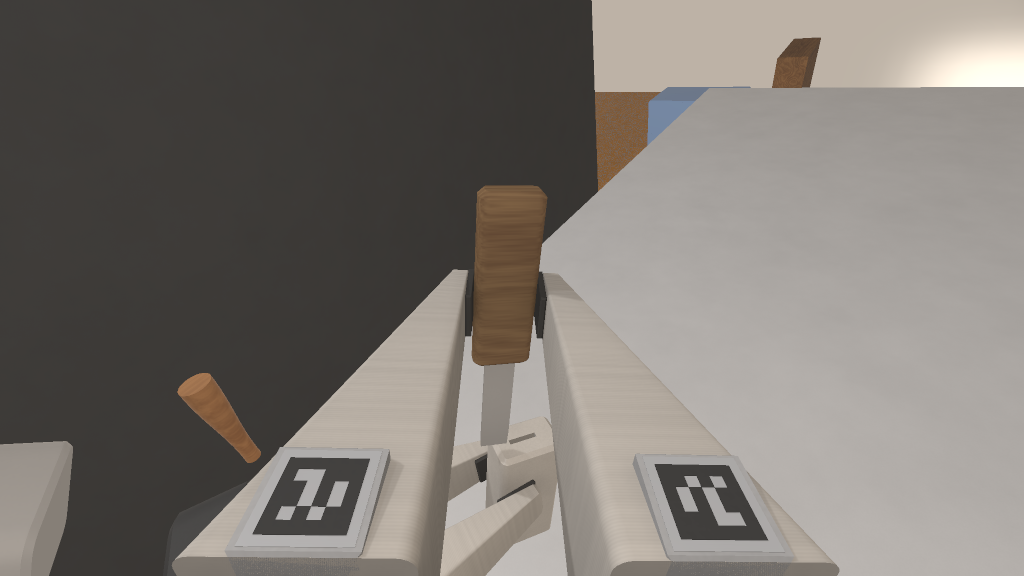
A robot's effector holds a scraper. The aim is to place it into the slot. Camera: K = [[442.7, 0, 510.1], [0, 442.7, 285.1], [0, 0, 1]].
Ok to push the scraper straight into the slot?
Not yet. Roll the scraper 11.7 degrees counterclockwise, as seen from its back end. Move the scraper 12 mm right and 7 mm away from the camera. Then slide it straight in.
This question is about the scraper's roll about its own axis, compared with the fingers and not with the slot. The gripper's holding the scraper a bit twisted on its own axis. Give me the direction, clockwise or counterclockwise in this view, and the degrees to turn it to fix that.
Clockwise, 10.9°
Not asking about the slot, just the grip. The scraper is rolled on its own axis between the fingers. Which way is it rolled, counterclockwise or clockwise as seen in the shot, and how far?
Counterclockwise, 10.9°
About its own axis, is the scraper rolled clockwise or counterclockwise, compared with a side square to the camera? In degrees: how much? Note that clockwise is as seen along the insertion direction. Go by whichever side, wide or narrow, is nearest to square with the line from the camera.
counterclockwise, 13.5 degrees
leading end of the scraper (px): (493, 444)
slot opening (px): (522, 438)
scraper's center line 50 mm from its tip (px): (500, 351)
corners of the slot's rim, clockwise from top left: (508, 440), (534, 432), (536, 436), (510, 444)
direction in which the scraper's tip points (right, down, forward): [-0.07, 0.87, 0.49]
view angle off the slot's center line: 41.7 degrees
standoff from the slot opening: 3 mm
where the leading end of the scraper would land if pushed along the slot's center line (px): (493, 449)
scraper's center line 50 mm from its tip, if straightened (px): (497, 350)
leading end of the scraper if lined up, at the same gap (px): (523, 433)
